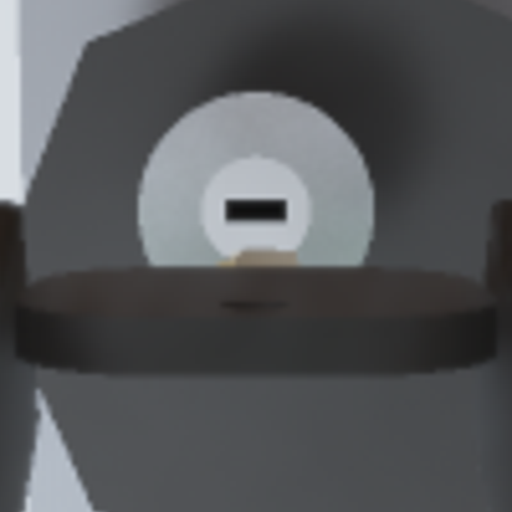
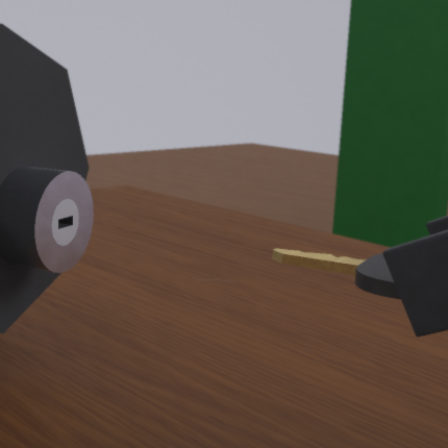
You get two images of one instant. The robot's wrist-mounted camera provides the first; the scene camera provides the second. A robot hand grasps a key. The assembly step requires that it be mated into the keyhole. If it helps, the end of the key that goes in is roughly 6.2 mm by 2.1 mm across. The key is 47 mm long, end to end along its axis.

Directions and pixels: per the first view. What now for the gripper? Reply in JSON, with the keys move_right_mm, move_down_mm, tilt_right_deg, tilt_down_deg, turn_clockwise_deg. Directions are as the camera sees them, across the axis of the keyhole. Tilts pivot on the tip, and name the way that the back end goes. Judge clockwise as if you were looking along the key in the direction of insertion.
{"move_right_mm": 0.0, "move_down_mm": -0.1, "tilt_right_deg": 0, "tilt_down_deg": 0, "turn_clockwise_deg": 0}
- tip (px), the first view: [255, 261]
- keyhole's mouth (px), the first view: [256, 211]
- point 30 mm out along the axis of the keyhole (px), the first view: [256, 233]
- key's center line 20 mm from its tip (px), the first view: [255, 289]
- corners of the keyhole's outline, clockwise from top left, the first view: [226, 200], [285, 200], [285, 223], [226, 223]
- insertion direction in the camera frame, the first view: [0.00, -0.15, 0.99]
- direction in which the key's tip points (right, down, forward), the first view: [0.00, -0.15, 0.99]
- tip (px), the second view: [274, 253]
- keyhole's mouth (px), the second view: [65, 222]
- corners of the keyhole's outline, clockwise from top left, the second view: [58, 219], [72, 215], [72, 225], [58, 229]
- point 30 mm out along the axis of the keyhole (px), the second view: [168, 238]
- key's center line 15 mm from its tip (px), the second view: [342, 264]
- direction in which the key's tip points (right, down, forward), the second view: [-0.81, -0.14, 0.58]
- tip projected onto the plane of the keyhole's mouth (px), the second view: [65, 222]
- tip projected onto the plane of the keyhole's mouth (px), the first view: [256, 212]
